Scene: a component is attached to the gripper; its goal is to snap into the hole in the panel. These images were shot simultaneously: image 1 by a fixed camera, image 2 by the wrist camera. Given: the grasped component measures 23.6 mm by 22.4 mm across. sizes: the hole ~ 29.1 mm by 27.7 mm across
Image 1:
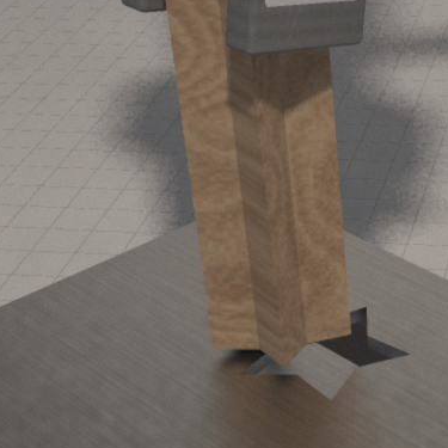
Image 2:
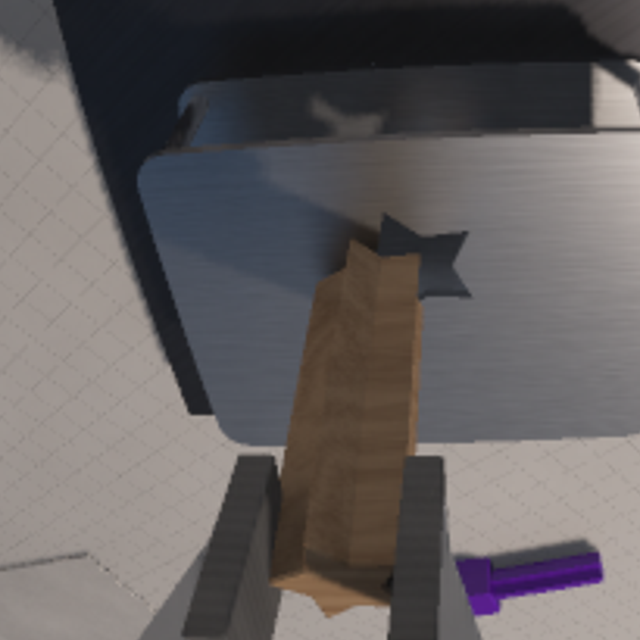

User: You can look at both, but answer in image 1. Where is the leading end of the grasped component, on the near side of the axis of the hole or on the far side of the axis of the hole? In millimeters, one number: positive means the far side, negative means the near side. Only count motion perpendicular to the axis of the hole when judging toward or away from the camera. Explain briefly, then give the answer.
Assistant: Image 1: tip at (282, 331), hole at (323, 349)
Image 2: tip at (374, 280), hole at (412, 267)
Let g be the gap along the axis, d the offset away from image 1's camera, and s the offset to the right in image 1
s ≈ -6.7 mm
In image 1 it looks 3.7 mm out along the axis: 0.84 g + 0.55 d + 0.01 s = 3.7
In image 2 it looks -7.8 mm across the axis (right is positive): -0.87 d + 0.49 s = -7.8
Solving: g = 1.1 mm, d = 5.2 mm
=> +5.2
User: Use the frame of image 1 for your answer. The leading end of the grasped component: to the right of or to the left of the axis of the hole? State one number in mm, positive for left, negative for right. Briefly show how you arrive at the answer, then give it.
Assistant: Tip at (282, 331), hole at (323, 349)
Gap along the axis ≈ 1.1 mm
Pushed straight in, it lands at (282, 337)
Its miss has a component of 38.9 px left
Scale that way ≈ 5.82 px/mm
Offset = 38.9 / 5.82 = 6.7 mm
=> +6.7
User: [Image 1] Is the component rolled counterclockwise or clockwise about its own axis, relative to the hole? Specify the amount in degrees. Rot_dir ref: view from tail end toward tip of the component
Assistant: clockwise, 2°
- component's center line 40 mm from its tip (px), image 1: (259, 120)
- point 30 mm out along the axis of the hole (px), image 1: (309, 193)
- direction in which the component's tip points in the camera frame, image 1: [0.02, 0.87, 0.50]
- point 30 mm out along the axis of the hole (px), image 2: (405, 369)
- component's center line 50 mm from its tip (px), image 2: (352, 468)
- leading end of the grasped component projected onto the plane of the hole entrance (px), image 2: (375, 276)
